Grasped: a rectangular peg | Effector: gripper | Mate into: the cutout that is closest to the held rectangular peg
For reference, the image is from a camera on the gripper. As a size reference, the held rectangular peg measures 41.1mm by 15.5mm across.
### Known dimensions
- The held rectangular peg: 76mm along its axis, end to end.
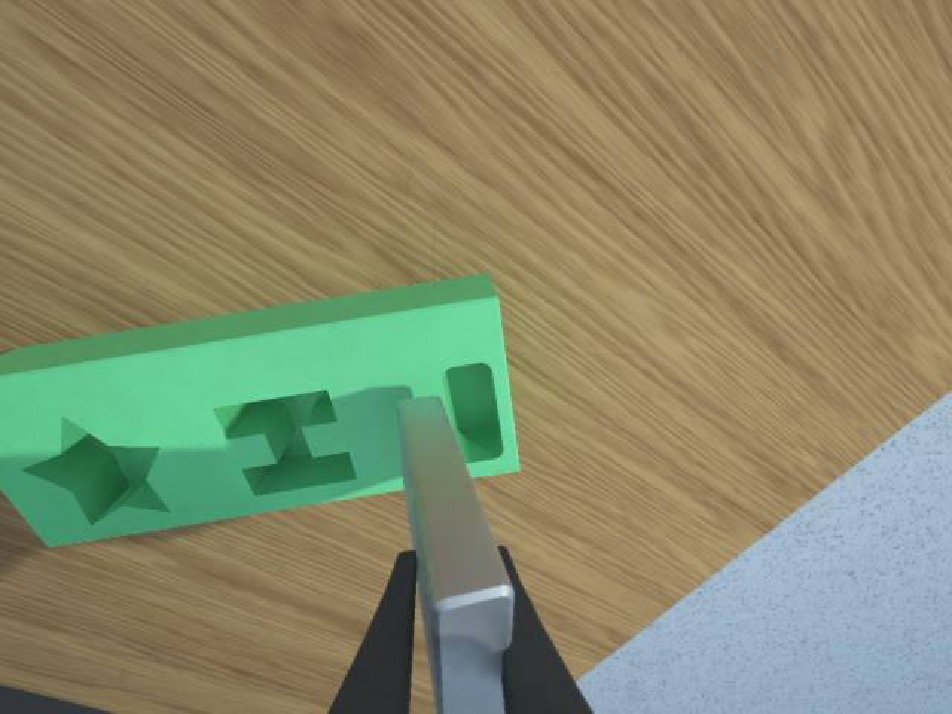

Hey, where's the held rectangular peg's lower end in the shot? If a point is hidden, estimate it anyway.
[421, 445]
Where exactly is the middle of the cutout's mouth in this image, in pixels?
[474, 415]
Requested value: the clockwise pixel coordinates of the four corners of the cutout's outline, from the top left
[440, 369], [491, 361], [504, 457], [459, 464]
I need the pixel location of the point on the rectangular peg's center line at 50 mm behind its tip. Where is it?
[448, 559]
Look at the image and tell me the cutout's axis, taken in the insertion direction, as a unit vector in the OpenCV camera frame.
[-0.07, -0.41, 0.91]
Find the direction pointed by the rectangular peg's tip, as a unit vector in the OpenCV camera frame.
[-0.25, -0.38, 0.89]
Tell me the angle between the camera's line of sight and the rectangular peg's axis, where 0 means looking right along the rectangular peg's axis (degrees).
36 degrees
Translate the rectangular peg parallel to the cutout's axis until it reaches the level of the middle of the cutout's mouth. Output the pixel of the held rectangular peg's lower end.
[423, 424]
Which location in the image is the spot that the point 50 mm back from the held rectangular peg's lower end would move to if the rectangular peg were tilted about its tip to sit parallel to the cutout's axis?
[412, 567]
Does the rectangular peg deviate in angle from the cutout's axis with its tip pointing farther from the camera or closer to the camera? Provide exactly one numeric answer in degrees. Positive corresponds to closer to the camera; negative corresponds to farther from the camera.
-1
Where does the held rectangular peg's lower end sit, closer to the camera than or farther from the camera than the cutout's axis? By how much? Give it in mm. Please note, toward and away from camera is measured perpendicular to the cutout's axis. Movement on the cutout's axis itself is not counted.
Farther, 3.1 mm
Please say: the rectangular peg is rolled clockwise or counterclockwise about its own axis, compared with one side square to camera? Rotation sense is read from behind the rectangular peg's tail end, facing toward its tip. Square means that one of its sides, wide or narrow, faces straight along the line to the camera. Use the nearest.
Clockwise
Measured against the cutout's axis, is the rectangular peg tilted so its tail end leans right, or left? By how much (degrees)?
Right, 10 degrees
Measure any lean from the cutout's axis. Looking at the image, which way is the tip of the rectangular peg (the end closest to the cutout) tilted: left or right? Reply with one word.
left
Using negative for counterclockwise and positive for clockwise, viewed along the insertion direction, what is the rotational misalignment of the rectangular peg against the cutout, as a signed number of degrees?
+8°
